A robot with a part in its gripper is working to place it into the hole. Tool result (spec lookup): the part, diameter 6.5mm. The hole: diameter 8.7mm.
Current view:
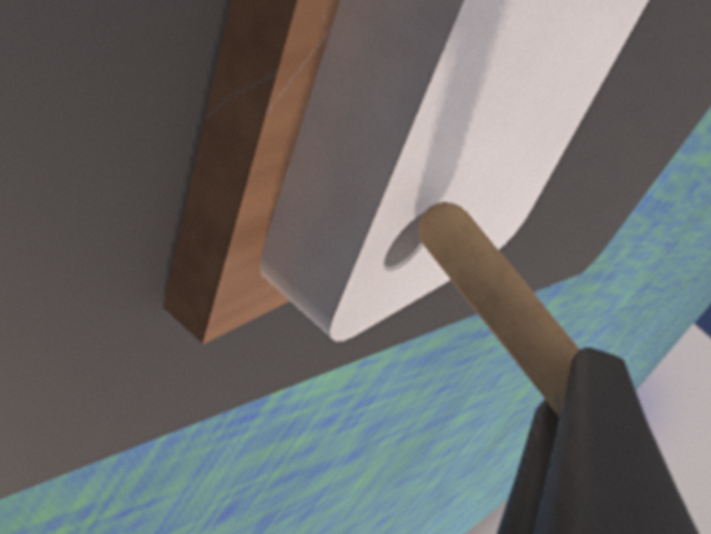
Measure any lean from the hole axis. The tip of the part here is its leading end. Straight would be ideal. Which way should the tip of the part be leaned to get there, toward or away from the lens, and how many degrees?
Toward the lens, 8°
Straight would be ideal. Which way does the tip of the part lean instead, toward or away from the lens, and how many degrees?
Away from the lens, 8°
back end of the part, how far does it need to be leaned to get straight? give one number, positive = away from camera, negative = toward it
+8°
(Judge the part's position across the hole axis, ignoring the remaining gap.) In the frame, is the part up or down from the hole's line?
It's up from the line in the frame.
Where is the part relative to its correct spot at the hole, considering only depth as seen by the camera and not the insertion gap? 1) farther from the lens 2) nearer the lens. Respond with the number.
2
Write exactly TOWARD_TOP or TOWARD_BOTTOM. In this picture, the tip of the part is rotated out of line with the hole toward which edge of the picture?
TOWARD_TOP
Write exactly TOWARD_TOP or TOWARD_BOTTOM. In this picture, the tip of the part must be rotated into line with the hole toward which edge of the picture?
TOWARD_BOTTOM
